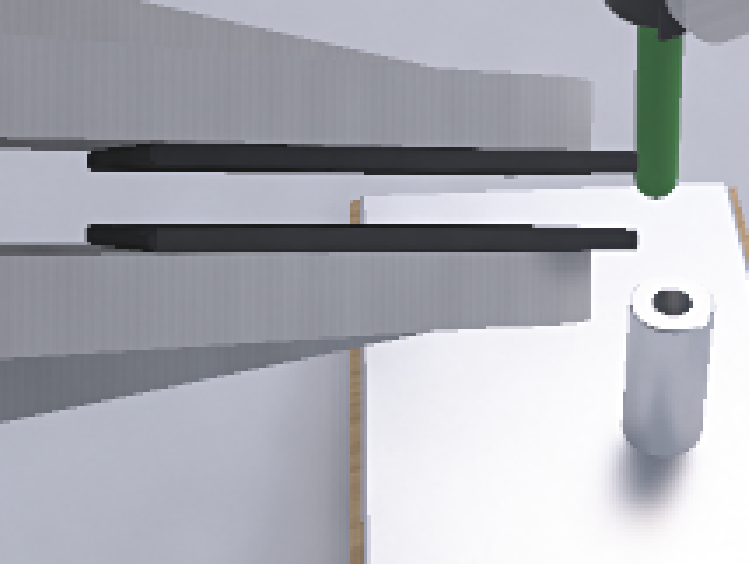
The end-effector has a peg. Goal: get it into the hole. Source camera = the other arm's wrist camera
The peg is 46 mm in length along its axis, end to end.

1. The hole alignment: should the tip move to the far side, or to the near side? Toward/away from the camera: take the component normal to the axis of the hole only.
Far side

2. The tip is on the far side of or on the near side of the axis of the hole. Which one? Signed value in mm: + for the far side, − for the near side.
-10.1

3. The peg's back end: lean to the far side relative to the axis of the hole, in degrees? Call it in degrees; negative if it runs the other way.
-1

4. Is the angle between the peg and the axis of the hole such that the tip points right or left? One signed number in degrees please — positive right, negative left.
+2
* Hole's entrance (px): (672, 302)
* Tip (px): (655, 193)
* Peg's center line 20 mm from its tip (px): (659, 78)
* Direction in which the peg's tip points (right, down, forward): [0.02, 0.76, 0.65]
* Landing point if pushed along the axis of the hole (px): (644, 345)
